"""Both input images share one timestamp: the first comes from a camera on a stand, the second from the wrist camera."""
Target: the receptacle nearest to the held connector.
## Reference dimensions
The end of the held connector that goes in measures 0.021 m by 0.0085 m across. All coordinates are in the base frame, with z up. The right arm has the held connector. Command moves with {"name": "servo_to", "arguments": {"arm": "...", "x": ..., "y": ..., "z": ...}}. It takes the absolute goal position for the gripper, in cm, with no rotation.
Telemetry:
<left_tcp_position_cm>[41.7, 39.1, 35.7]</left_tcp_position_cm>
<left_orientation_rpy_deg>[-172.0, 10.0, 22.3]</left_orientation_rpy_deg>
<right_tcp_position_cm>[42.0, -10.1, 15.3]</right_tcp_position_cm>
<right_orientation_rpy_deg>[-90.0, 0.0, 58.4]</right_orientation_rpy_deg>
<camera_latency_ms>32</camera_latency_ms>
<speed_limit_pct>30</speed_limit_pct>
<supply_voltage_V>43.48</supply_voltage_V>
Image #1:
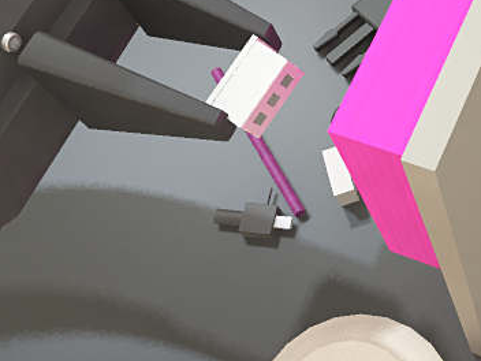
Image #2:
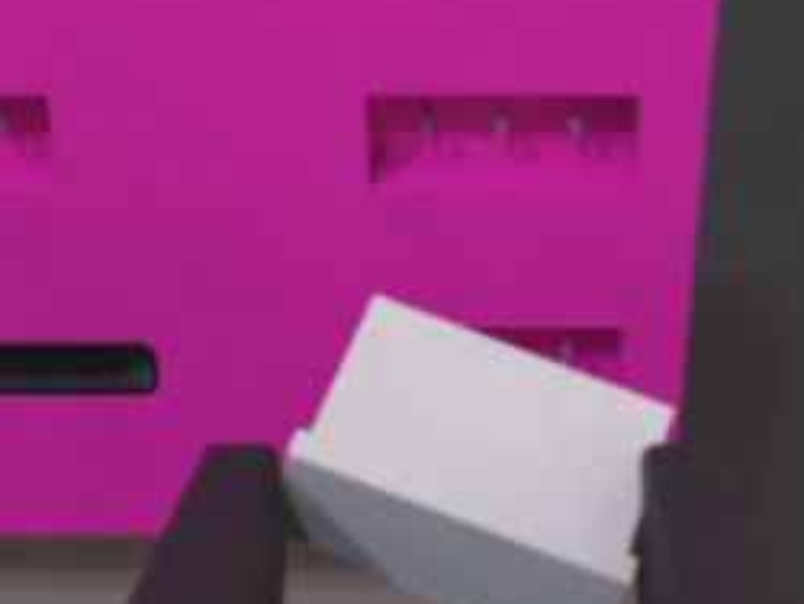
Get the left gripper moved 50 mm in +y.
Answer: {"name": "servo_to", "arguments": {"arm": "left", "x": 41.7, "y": 44.1, "z": 35.7}}
